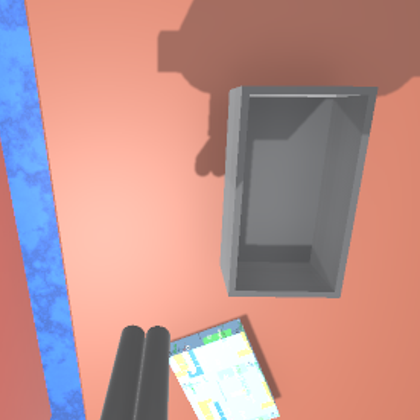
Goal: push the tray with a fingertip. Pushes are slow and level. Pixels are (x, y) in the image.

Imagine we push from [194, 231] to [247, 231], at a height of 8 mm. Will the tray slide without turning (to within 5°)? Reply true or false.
false

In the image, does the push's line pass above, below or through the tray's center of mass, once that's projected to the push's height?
Below it

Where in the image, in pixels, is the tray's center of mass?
[281, 190]
